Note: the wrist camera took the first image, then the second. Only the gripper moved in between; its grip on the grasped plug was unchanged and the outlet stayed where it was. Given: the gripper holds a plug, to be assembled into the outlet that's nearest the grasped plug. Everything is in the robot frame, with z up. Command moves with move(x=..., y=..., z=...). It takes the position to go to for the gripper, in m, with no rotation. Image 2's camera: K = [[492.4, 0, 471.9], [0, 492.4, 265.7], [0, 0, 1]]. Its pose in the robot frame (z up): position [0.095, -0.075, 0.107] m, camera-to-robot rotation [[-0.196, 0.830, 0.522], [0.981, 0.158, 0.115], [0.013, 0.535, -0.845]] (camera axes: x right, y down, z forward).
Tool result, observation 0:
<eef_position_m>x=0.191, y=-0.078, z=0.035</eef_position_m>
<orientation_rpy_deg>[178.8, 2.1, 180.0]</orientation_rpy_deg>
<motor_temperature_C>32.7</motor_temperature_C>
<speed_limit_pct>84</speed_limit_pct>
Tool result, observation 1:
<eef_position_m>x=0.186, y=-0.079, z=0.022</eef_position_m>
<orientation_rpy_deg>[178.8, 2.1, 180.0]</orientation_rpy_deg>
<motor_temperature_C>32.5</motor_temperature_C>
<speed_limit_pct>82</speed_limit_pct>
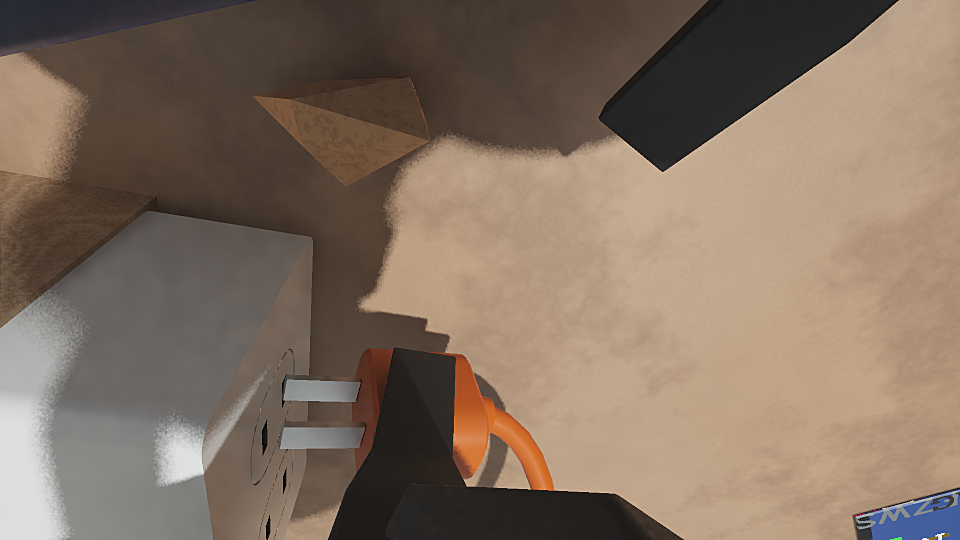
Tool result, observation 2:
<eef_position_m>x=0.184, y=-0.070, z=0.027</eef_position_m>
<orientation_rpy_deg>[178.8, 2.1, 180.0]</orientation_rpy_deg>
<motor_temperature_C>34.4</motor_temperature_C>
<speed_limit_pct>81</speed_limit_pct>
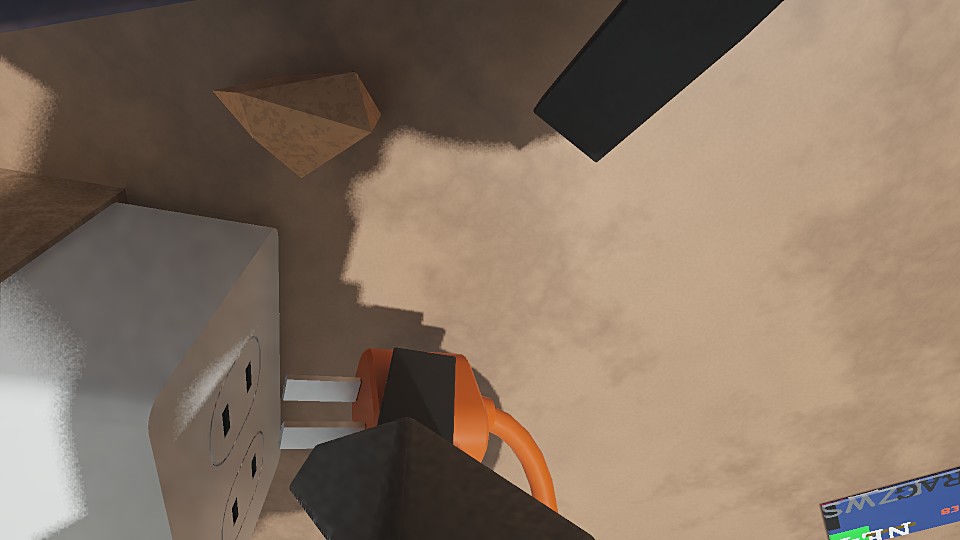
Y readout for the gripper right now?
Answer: -0.070
